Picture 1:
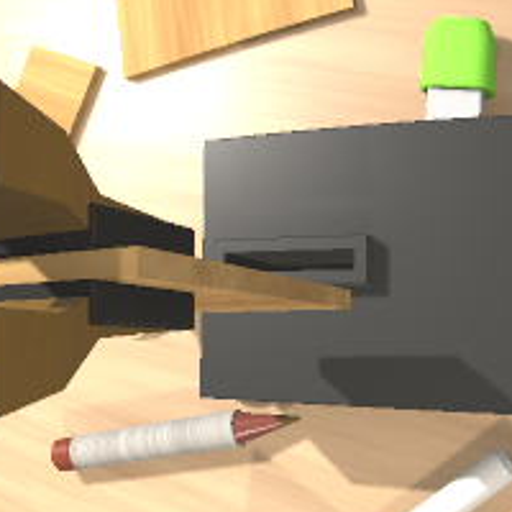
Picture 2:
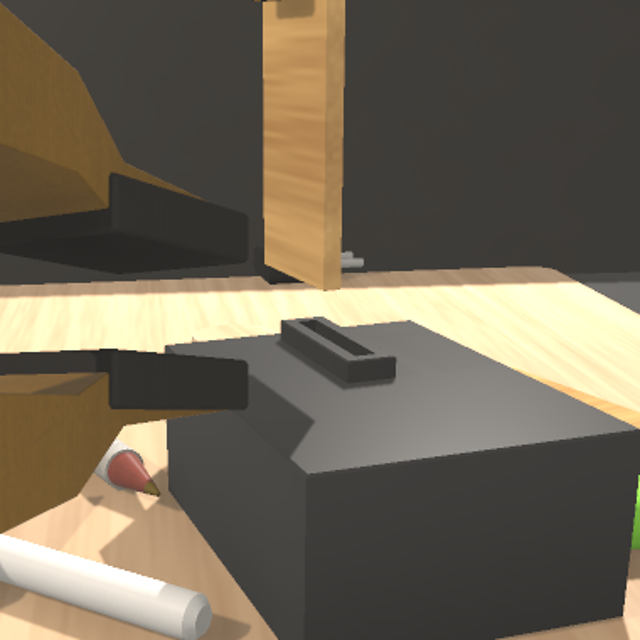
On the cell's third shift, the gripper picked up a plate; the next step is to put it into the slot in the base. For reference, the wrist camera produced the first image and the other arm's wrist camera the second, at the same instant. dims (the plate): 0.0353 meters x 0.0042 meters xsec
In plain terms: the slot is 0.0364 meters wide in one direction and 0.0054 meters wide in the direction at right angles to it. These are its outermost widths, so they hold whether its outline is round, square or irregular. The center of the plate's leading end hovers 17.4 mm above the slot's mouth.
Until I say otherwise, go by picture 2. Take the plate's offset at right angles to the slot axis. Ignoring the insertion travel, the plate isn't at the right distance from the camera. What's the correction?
Move it farther from the camera.
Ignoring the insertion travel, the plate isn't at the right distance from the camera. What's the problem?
It's too close to the camera.
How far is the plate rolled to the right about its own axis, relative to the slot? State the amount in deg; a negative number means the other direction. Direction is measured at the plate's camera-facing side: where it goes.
2
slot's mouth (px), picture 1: (287, 260)
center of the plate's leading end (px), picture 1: (279, 301)
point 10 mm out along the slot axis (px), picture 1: (271, 256)
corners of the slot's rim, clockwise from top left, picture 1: (224, 252), (354, 248), (353, 269), (224, 272)
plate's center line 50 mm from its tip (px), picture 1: (171, 286)
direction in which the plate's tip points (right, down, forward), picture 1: [0.55, 0.00, 0.83]
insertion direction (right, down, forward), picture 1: [0.55, 0.00, 0.83]
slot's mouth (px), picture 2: (334, 336)
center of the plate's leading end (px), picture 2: (300, 276)
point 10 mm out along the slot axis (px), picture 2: (335, 297)
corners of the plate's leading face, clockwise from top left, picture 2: (264, 264), (279, 262), (340, 289), (323, 291)
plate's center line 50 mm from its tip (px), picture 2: (301, 55)
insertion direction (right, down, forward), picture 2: [0.03, 0.95, 0.32]
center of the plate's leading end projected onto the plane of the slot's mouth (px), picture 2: (299, 346)
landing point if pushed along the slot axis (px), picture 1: (306, 305)
